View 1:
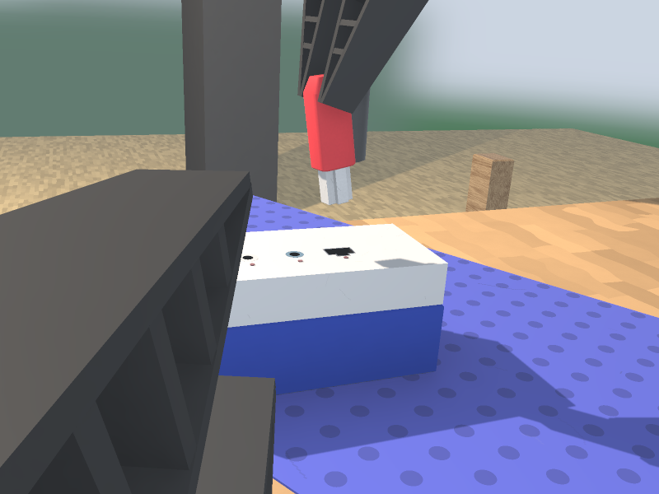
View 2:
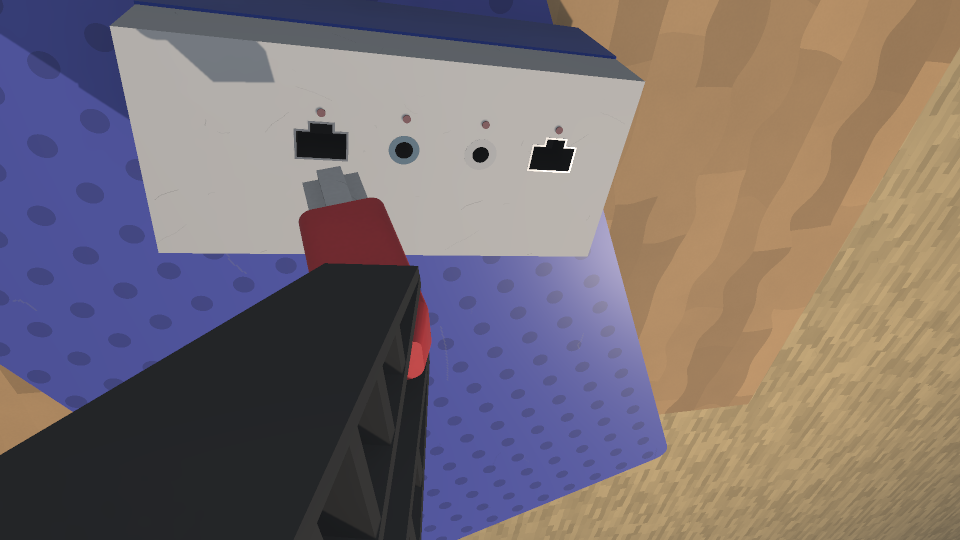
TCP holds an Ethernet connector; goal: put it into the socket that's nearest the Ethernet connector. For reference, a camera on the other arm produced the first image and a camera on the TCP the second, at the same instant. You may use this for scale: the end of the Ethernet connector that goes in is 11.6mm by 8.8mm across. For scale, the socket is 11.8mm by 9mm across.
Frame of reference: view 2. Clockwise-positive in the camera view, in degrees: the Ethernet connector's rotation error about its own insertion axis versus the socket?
-11°
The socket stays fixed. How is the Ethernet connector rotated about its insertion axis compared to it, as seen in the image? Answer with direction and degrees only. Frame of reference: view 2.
counterclockwise 11 degrees
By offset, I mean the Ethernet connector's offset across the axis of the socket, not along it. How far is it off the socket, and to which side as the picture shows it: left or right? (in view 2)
2.6 mm to the right
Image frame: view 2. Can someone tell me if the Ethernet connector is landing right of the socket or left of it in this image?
It's landing right of it.
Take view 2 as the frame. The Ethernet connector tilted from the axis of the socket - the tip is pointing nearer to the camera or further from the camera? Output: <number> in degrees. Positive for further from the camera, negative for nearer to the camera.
-1
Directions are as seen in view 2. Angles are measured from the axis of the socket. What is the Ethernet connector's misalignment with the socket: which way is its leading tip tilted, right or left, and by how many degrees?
Left, 9 degrees
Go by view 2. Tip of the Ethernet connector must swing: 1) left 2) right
2
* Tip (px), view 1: [336, 200]
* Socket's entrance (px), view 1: [339, 251]
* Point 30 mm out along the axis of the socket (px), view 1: [343, 184]
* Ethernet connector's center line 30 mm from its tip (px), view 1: [329, 130]
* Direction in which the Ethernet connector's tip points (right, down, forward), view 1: [0.10, 0.93, 0.36]
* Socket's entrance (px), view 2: [321, 145]
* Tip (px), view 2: [333, 190]
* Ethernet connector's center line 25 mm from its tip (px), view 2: [354, 259]
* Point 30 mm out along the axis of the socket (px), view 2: [319, 207]
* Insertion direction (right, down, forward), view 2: [-0.21, -0.60, 0.77]
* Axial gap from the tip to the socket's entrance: 23.1 mm
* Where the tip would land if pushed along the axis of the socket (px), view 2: [332, 144]
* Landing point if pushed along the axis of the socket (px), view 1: [333, 251]
